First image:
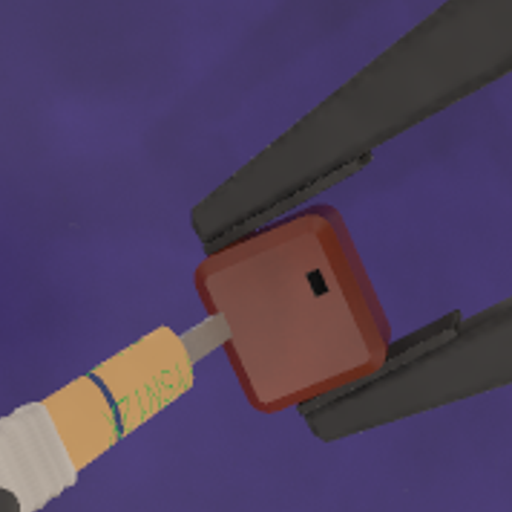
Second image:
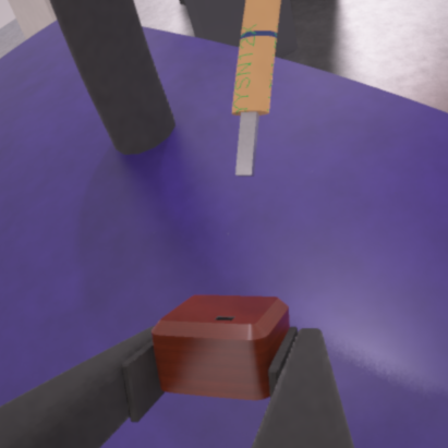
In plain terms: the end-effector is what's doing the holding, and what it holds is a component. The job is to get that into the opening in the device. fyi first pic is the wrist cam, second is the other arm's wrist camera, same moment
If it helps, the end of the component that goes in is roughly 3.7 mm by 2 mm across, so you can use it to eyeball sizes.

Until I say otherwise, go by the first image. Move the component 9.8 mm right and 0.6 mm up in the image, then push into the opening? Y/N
No. Tilt the component's rear end 14.0° right and 4.7° up in the image, pivoting on its tip. Then make that move, and guide it straight in.
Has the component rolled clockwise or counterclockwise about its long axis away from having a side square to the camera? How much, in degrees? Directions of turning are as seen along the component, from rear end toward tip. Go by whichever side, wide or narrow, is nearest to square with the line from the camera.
Can't tell exactly from this view: probably between 25.0° clockwise and 5.0° counterclockwise. A closer look or another angle would help.
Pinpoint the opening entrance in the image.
(317, 282)
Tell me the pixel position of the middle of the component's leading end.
(222, 325)
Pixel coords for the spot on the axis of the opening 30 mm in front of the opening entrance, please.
(291, 323)
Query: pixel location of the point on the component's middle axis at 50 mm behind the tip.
(27, 458)
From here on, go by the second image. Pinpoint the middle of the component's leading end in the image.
(244, 175)
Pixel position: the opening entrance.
(224, 318)
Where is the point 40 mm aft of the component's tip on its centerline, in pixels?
(261, 16)
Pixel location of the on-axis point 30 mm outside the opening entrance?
(214, 179)
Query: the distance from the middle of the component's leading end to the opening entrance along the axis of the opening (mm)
30.1 mm
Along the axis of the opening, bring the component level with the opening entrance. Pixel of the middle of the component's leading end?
(252, 306)
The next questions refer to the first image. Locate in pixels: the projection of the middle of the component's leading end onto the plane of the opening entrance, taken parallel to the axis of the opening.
(257, 284)
